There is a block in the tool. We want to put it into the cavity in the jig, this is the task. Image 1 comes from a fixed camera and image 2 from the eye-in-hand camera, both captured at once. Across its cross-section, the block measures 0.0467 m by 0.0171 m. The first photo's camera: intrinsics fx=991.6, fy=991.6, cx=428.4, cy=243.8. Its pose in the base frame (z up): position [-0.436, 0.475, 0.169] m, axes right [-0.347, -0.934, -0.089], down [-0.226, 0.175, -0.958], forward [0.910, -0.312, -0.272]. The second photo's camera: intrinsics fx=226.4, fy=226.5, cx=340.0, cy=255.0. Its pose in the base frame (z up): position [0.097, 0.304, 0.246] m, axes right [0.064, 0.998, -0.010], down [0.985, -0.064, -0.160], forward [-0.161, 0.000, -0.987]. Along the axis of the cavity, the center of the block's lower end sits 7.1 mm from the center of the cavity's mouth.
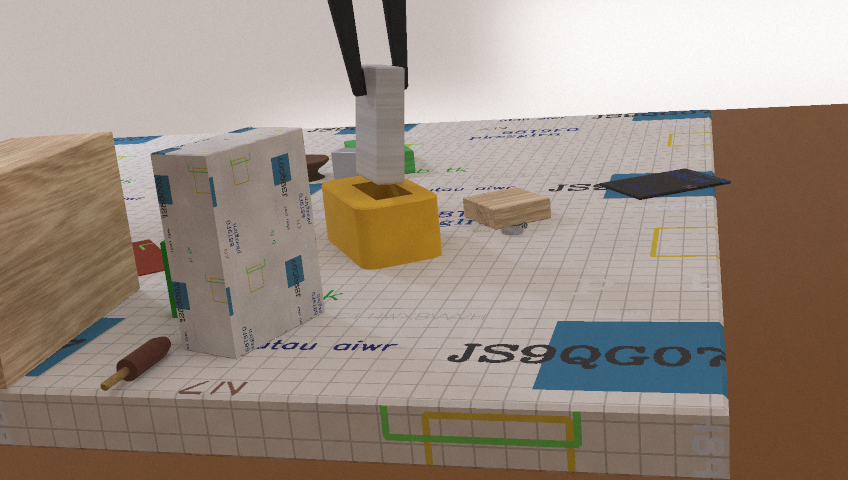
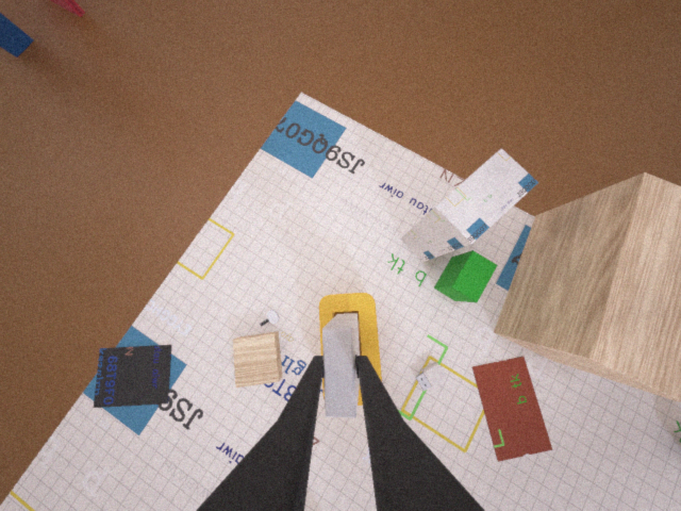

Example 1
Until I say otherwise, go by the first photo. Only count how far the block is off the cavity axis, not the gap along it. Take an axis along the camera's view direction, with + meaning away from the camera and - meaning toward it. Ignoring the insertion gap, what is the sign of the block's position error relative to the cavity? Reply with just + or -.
-

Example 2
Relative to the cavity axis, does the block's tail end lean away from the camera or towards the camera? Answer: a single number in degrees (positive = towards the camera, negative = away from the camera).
-3

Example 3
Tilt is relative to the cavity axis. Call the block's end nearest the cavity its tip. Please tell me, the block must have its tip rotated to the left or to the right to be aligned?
To the right.

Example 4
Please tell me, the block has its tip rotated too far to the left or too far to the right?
Too far to the left.
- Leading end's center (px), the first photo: [379, 178]
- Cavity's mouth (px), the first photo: [381, 189]
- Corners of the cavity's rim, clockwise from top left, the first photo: [351, 184], [386, 179], [413, 193], [376, 200]
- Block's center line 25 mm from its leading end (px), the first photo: [379, 138]
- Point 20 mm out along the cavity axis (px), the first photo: [378, 157]
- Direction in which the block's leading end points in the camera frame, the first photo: [-0.01, 0.98, 0.21]
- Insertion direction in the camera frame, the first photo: [0.09, 0.96, 0.27]
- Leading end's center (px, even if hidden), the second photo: [348, 341]
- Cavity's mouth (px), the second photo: [347, 342]
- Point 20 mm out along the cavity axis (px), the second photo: [348, 348]
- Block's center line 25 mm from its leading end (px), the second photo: [346, 350]
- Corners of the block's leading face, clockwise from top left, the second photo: [338, 314], [356, 314], [359, 369], [341, 369]
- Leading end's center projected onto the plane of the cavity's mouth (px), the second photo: [348, 339]
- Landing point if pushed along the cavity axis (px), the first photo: [380, 190]

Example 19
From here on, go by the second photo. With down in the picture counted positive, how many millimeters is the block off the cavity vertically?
-2.1 mm

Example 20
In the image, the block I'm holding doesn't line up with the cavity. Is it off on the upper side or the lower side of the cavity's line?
upper

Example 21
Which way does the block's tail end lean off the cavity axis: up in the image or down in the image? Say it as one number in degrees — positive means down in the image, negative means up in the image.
2

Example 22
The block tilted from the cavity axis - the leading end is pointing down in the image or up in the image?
Up
